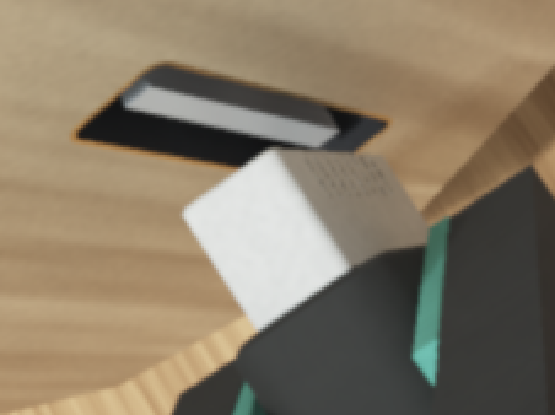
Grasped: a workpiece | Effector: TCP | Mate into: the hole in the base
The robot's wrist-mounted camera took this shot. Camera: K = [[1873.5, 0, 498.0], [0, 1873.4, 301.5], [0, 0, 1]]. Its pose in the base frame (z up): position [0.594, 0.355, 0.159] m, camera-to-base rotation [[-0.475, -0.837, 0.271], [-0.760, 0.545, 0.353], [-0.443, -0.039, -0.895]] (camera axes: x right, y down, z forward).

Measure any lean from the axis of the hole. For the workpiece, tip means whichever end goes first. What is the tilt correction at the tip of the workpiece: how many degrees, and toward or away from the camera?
13.1° away from the camera

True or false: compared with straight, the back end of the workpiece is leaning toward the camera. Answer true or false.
false

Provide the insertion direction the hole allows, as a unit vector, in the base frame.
[1.00, 0.00, 0.00]

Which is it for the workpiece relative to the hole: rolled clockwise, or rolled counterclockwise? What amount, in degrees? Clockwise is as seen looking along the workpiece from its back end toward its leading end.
10.6 degrees clockwise

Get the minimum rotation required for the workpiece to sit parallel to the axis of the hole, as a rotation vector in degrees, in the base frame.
[0, 14, 2]

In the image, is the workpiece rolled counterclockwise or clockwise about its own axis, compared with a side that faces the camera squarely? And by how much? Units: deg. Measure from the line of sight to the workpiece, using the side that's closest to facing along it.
13.7 degrees counterclockwise

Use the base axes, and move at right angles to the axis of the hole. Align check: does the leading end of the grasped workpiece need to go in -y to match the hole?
No

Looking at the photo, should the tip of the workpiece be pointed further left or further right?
It should be pointed further right.

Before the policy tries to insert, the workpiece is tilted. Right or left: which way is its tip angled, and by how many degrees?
Left, 4.4 degrees
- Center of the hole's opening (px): (245, 128)
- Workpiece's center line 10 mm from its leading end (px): (366, 295)
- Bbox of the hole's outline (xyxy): [67, 61, 393, 182]
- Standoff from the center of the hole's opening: 5.2 mm
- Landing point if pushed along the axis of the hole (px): (259, 121)
